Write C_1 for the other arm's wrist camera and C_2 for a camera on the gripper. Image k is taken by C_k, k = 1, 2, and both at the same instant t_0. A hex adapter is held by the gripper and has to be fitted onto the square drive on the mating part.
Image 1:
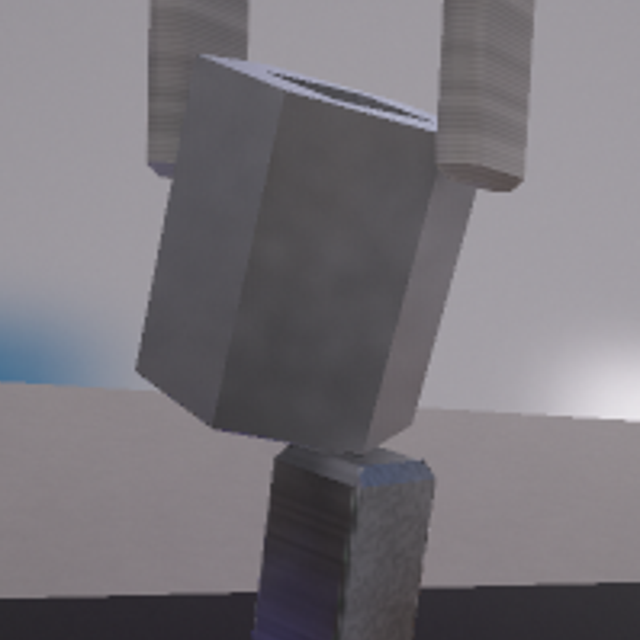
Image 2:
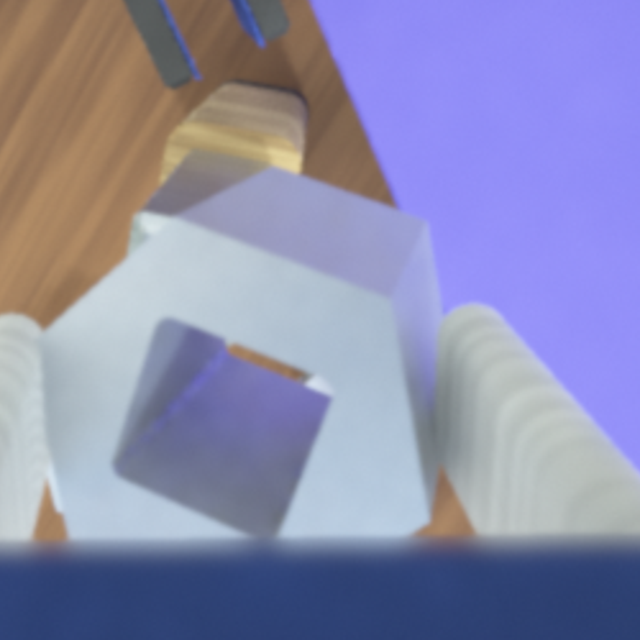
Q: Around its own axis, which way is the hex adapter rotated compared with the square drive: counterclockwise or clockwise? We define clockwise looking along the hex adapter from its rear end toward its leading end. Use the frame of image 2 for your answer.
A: Clockwise
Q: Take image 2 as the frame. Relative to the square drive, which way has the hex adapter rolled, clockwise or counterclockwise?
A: Clockwise
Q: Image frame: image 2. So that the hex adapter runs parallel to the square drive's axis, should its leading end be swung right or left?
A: Left
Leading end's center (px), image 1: (278, 401)
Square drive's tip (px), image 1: (358, 452)
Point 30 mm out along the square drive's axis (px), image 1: (397, 162)
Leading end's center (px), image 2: (303, 317)
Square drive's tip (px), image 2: (181, 284)
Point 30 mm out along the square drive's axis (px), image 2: (131, 388)
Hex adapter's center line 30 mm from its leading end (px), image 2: (229, 414)
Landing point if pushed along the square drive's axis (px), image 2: (303, 309)
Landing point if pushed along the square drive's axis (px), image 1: (275, 424)
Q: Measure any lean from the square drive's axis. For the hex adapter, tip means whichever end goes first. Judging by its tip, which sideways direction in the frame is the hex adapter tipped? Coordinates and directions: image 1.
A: Left
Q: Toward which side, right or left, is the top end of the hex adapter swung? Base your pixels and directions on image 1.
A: right
